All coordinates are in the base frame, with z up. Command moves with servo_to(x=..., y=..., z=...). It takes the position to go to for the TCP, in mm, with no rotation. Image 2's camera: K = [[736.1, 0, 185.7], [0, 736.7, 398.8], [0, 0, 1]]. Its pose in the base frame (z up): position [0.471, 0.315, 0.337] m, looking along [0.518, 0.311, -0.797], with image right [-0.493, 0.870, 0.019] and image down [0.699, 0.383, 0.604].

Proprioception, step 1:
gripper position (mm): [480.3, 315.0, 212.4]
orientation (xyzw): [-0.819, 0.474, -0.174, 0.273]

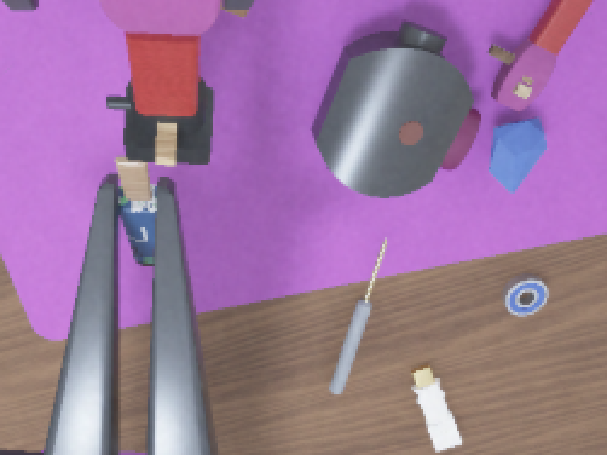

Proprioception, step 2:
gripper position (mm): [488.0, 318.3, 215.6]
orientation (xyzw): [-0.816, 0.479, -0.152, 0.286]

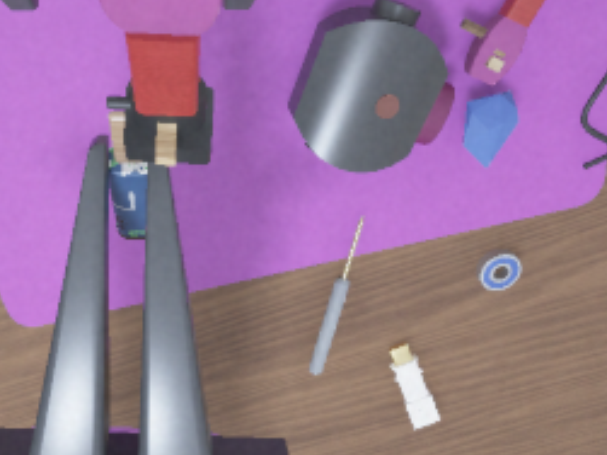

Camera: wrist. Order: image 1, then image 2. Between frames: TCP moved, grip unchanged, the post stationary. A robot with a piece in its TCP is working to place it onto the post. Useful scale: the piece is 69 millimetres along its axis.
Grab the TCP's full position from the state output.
[488.0, 318.3, 215.6]
